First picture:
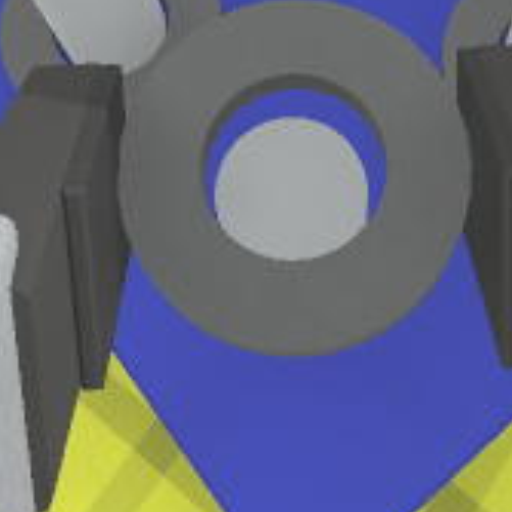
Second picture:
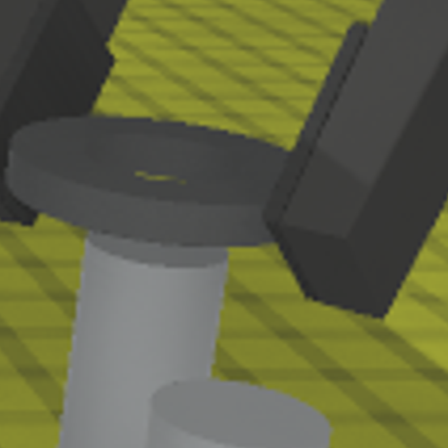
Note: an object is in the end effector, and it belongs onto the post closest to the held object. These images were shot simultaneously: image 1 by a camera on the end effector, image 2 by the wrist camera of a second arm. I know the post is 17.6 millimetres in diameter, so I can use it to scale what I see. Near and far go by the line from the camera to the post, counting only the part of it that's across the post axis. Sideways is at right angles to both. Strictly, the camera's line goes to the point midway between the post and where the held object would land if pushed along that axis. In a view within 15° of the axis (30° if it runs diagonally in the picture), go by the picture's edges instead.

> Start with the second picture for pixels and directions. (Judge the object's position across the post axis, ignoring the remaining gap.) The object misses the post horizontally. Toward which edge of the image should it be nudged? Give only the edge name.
right
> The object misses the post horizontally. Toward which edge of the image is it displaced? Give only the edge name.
left
